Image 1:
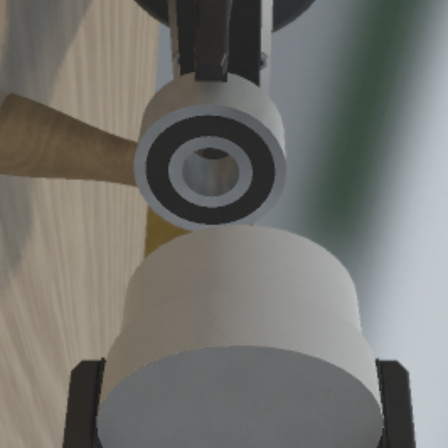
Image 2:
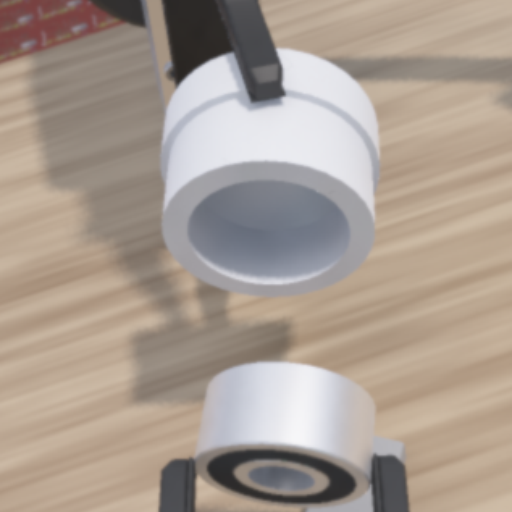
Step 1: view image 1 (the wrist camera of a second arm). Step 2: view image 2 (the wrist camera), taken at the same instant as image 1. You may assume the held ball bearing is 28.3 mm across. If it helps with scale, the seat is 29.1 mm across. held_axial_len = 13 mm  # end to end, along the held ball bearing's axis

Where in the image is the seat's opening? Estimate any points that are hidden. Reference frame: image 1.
(241, 309)

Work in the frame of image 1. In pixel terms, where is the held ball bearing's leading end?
(210, 172)

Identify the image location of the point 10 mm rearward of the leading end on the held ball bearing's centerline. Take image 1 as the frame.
(212, 144)

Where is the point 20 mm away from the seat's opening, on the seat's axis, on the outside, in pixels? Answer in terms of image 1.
(242, 227)

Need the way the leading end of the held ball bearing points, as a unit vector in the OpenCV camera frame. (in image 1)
[0.04, 0.66, -0.75]

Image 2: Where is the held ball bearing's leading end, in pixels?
(290, 404)

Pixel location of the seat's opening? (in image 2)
(268, 237)

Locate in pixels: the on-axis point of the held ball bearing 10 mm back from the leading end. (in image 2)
(283, 459)

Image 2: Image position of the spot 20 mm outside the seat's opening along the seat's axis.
(266, 332)

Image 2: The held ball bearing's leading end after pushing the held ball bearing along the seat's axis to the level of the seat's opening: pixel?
(292, 257)

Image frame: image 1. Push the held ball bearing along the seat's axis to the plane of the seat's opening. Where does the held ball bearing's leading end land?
(204, 292)

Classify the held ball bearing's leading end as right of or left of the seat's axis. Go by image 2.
Right

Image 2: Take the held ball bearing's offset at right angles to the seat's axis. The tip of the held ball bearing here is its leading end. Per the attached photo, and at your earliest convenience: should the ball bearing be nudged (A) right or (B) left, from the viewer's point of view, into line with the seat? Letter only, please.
B

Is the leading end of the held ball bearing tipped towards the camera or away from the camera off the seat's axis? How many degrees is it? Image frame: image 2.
0°

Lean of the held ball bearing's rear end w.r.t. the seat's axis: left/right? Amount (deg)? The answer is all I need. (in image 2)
Left, 6°

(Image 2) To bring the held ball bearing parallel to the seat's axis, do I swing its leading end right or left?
Left

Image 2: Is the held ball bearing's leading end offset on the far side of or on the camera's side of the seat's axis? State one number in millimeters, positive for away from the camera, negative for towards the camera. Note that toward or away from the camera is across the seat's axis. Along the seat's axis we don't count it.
5.8

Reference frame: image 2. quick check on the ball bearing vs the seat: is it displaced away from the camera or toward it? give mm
away from the camera, 5.8 mm

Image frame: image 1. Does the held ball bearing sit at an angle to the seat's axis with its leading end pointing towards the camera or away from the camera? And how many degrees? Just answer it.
Towards, 6°

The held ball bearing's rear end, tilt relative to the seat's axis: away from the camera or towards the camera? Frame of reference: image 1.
Away

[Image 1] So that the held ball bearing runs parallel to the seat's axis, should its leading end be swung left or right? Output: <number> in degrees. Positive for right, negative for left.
0
